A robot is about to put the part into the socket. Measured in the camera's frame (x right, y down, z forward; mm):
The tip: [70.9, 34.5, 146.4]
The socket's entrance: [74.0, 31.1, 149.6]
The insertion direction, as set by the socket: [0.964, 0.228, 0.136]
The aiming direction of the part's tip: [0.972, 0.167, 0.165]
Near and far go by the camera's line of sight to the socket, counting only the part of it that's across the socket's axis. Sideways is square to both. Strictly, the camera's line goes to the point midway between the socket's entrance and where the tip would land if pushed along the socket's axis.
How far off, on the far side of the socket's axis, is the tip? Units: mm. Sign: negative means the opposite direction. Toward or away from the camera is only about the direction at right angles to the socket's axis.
-2.4
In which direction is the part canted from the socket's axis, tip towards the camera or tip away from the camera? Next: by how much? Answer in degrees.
Away, 1°
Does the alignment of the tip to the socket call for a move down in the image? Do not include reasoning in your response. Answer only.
No
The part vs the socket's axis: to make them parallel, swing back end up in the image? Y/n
Yes
